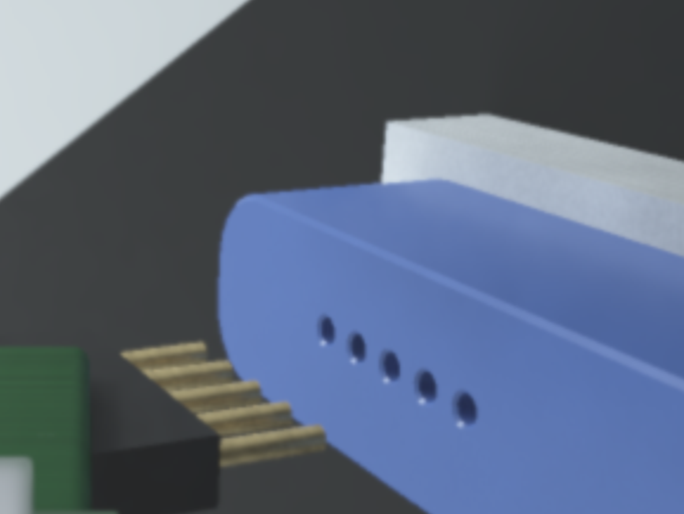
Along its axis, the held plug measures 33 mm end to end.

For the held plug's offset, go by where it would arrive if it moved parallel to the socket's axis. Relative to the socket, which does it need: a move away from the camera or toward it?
toward

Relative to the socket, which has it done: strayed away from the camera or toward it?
away

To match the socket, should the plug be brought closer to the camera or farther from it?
Closer

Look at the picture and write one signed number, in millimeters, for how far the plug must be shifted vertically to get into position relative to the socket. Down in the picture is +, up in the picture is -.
-1 mm
